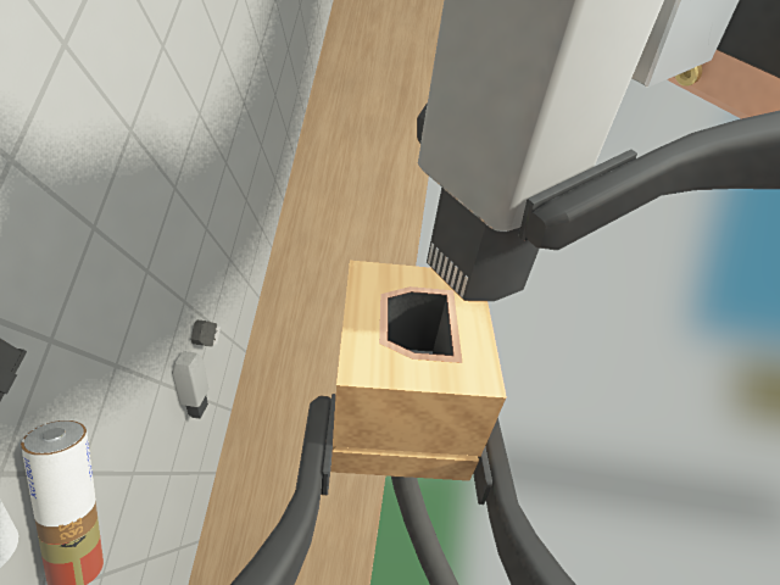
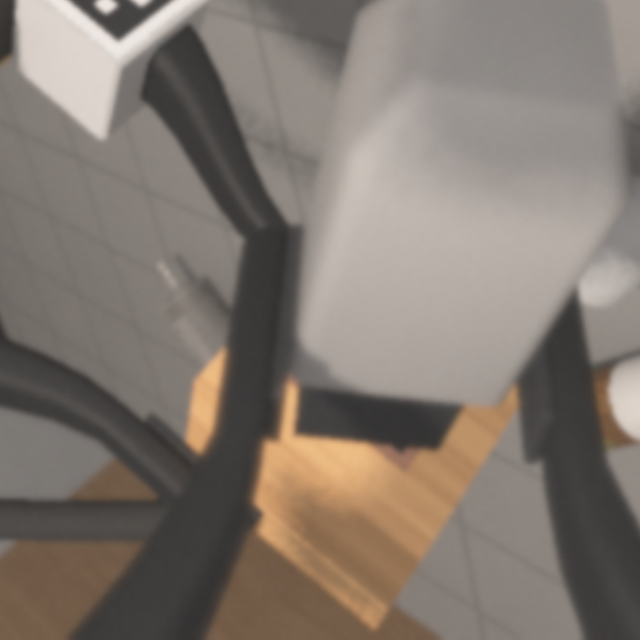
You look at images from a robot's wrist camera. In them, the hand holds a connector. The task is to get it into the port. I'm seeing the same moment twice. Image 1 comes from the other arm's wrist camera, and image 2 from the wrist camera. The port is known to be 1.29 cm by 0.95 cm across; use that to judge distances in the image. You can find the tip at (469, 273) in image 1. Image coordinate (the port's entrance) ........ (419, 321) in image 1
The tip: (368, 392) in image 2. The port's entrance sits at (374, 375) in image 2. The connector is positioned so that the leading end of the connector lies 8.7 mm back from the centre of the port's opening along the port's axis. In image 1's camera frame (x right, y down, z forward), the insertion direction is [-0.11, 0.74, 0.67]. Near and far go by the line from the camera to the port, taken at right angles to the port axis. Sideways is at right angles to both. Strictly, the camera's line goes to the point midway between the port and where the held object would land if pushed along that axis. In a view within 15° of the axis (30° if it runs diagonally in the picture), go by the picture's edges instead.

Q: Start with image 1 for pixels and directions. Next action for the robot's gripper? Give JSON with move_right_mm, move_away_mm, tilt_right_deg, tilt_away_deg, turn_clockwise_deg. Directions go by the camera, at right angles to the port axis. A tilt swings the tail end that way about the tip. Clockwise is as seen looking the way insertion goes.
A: {"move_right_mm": -5.4, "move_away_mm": -2.9, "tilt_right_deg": 0, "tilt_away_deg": 0, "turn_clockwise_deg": 33}
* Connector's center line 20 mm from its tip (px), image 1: (507, 141)
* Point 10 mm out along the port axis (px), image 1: (430, 269)
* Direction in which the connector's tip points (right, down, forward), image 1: [-0.11, 0.74, 0.67]
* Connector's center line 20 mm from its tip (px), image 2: (415, 279)
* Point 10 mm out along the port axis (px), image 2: (394, 327)
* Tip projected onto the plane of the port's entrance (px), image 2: (351, 432)
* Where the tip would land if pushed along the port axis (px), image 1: (457, 317)
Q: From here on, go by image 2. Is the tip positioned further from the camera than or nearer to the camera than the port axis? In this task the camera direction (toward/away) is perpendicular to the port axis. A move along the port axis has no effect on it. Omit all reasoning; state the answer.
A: Nearer
